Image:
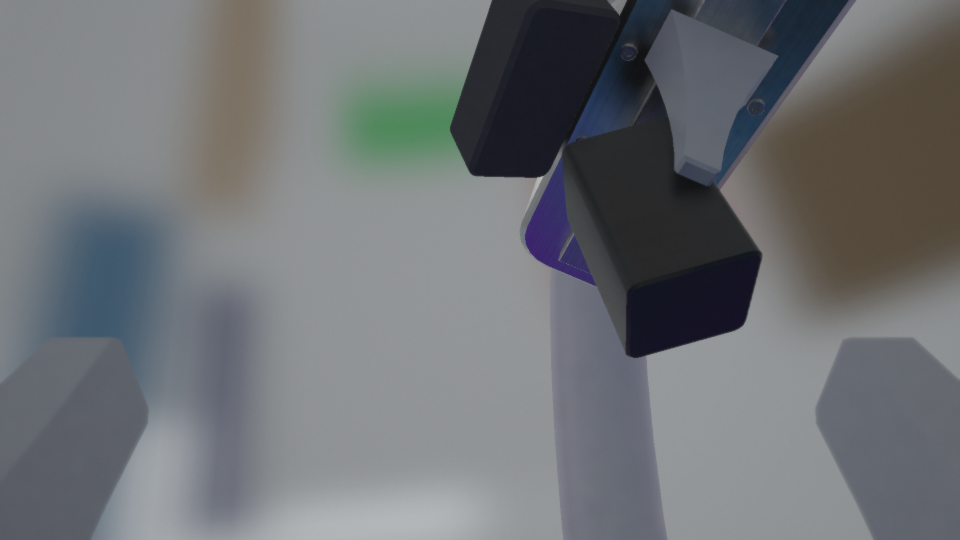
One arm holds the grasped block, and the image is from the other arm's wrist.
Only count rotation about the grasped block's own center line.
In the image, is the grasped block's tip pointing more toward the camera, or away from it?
Toward

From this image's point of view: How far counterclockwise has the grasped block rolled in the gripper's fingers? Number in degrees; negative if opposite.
27.3
